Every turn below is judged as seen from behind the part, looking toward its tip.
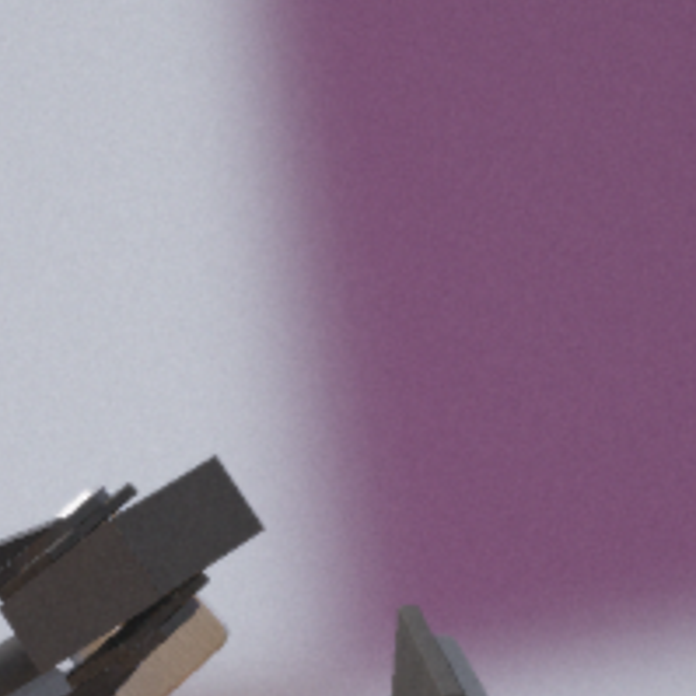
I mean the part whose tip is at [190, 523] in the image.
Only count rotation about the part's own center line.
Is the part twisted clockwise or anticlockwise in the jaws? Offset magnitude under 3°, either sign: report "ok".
anticlockwise
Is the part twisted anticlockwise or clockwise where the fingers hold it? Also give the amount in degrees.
7.3° anticlockwise
